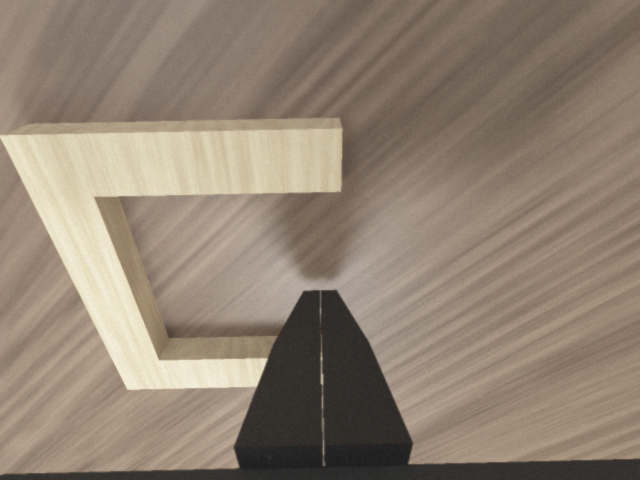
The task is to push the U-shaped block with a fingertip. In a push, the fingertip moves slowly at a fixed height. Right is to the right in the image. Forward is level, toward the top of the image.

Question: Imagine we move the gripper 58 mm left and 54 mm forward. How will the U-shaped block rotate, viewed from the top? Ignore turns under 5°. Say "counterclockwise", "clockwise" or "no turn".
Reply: counterclockwise
